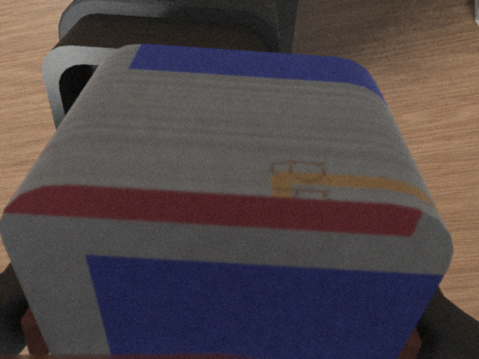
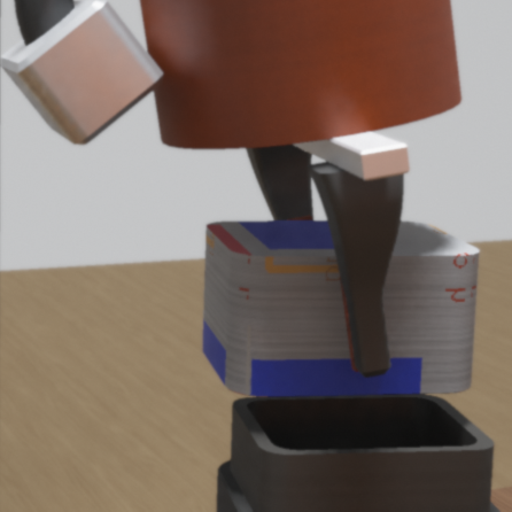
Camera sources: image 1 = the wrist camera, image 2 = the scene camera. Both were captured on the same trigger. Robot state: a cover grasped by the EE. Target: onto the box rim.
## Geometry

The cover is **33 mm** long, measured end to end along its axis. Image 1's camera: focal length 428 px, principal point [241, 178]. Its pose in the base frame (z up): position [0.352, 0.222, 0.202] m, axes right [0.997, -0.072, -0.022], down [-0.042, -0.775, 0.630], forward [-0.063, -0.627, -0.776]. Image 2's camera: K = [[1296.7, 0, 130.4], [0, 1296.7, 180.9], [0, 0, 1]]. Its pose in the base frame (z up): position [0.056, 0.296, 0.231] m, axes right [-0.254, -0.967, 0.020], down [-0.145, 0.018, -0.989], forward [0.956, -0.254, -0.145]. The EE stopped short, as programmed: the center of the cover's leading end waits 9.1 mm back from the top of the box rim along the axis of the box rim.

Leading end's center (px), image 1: [231, 197]
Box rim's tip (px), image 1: [162, 174]
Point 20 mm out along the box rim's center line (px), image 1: [144, 245]
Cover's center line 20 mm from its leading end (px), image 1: [226, 282]
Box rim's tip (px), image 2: [358, 421]
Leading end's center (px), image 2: [331, 367]
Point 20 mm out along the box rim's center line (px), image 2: [361, 340]
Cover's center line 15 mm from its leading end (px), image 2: [333, 308]
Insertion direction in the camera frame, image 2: [-0.02, 0.99, 0.15]
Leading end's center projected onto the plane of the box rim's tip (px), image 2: [329, 402]
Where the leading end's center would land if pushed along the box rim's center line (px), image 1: [233, 169]
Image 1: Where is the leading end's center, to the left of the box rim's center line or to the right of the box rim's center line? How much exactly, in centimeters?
1.45 cm right
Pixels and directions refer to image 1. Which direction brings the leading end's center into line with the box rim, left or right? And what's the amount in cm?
1.45 cm left
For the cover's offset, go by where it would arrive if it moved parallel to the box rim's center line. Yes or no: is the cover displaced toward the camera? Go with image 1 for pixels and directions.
Yes
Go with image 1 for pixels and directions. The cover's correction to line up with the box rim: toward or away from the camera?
Away
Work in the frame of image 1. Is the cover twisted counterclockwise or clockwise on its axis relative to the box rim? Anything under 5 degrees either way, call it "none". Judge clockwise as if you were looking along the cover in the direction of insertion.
none
